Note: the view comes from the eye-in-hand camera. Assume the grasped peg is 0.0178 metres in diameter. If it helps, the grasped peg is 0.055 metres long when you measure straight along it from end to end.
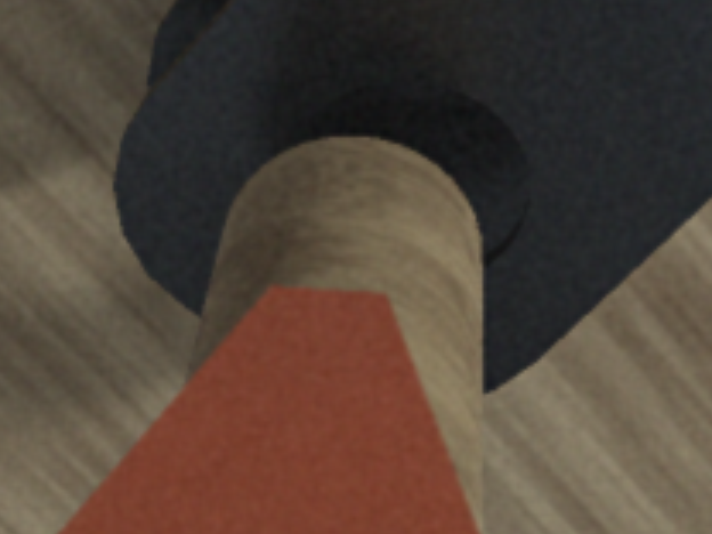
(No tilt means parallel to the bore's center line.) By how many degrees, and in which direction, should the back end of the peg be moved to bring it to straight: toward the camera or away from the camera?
7°, away from the camera
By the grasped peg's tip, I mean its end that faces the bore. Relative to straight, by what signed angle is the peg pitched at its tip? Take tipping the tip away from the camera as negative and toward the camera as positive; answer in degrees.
-7°
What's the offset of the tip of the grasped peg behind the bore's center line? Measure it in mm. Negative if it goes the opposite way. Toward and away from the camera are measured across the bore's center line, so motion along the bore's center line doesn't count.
0.4
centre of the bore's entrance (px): [406, 188]
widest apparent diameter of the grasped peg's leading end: 201 px
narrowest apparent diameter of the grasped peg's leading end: 177 px
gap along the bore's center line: 6.2 mm
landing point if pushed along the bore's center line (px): [359, 188]
